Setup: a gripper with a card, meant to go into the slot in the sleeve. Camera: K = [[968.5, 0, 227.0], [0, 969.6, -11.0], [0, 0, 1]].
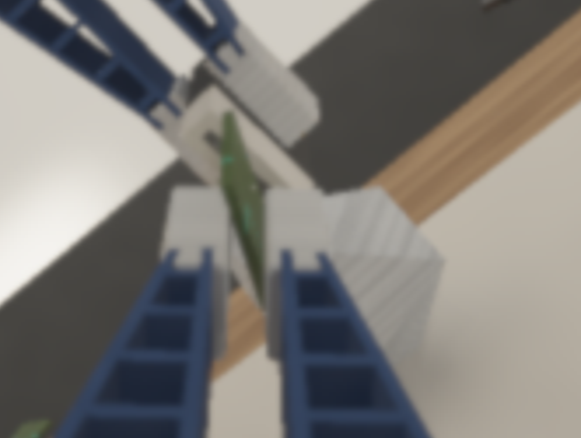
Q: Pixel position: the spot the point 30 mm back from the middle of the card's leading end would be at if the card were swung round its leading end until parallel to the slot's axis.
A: (246, 243)

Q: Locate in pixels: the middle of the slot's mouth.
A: (249, 175)

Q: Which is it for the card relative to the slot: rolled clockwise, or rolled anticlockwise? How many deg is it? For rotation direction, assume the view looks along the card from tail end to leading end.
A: clockwise, 27 degrees

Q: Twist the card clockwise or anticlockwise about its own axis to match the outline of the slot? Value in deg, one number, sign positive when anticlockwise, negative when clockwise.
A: 27

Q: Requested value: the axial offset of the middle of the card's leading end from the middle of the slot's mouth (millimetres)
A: 1.6 mm

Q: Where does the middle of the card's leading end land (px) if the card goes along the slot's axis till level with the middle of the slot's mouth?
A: (246, 162)

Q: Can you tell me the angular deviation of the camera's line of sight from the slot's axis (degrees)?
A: 25 degrees

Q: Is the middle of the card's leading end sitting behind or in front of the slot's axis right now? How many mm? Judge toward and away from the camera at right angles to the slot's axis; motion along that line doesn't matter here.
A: in front, 2.8 mm

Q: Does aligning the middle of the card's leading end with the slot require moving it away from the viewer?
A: yes

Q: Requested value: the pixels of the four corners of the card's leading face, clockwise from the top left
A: (222, 111), (233, 108), (268, 218), (258, 221)

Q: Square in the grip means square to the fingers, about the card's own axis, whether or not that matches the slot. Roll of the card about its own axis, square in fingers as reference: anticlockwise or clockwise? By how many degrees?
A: anticlockwise, 17 degrees

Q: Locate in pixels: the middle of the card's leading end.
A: (246, 165)

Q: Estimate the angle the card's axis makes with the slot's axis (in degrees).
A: 0 degrees
